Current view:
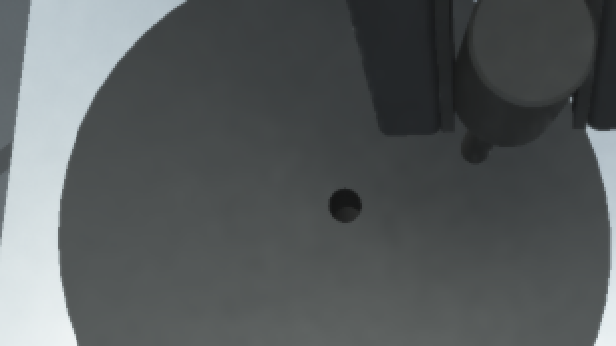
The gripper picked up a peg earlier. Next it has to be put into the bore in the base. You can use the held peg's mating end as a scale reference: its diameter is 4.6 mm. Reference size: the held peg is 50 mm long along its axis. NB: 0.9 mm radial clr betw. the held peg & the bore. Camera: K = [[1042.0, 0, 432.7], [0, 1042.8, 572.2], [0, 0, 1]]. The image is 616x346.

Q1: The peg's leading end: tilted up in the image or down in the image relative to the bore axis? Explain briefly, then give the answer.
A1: Leading end at (474, 149)
50 mm back along its center line: (532, 38)
If it were straight, that would be at (511, 21)
The difference has a component of 15.9 px down in the image
At about 9.53 px/mm, that's 15.9 / 9.53 = 1.7 mm
Its back end leans asin(1.7 / 50) = 2° that way, so its leading end points up in the image
=> Up
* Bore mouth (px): (344, 205)
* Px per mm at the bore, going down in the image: 5.3
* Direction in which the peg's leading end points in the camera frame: [-0.09, -0.15, 0.98]
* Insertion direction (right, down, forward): [-0.04, -0.12, 0.99]
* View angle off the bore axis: 13°
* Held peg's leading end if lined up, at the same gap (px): (334, 147)
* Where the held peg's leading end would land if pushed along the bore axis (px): (457, 207)
